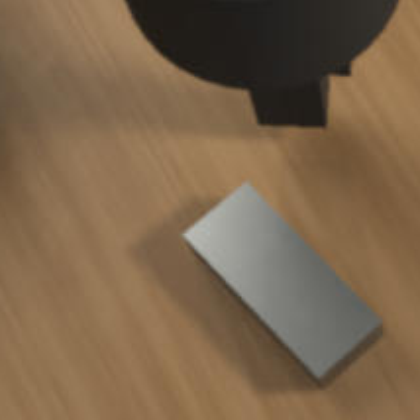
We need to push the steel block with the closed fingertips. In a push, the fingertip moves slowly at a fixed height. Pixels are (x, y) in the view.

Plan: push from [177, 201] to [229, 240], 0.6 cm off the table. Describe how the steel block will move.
It slides along with almost no turn.

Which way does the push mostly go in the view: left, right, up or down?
right
